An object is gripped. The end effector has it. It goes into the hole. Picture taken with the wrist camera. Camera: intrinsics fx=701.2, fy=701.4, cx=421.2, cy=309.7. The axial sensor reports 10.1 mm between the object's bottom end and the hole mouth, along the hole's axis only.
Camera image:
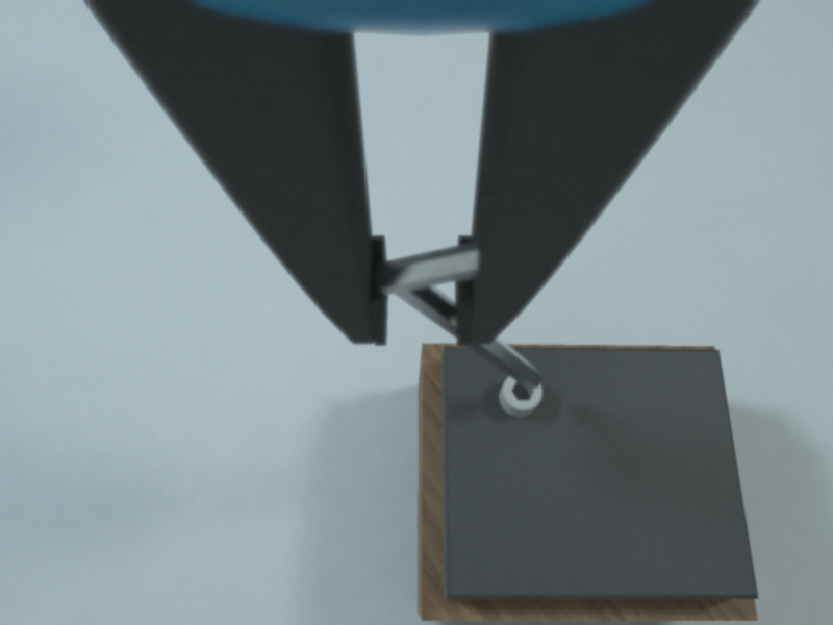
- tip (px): [532, 379]
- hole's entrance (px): [523, 390]
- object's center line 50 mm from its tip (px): [449, 316]
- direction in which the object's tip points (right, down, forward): [0.45, 0.33, 0.83]
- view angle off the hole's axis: 17 degrees
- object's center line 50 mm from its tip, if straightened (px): [579, 308]
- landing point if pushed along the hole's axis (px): [525, 389]

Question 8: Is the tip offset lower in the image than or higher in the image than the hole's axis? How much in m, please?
higher, 0.0004 m
